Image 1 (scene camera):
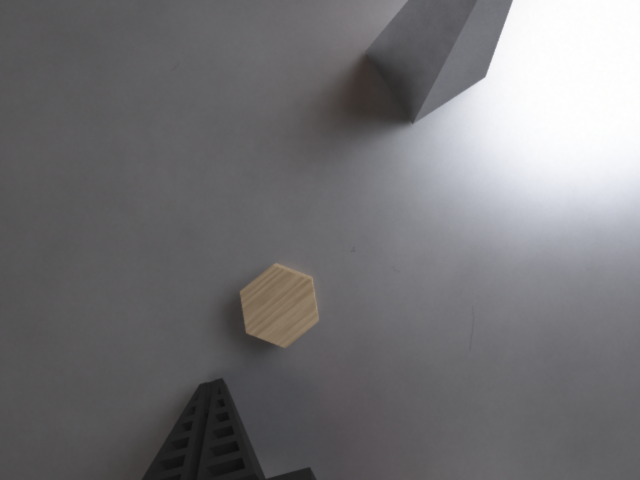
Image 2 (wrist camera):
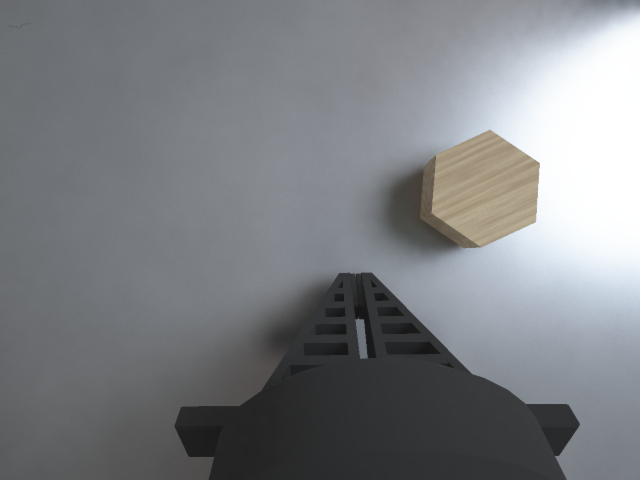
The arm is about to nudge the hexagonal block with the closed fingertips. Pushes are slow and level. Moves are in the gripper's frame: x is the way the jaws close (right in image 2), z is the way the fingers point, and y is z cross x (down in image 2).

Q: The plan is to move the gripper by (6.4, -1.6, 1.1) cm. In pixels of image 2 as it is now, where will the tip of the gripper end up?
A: (515, 227)

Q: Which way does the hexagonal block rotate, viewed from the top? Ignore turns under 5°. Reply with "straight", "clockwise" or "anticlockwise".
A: anticlockwise
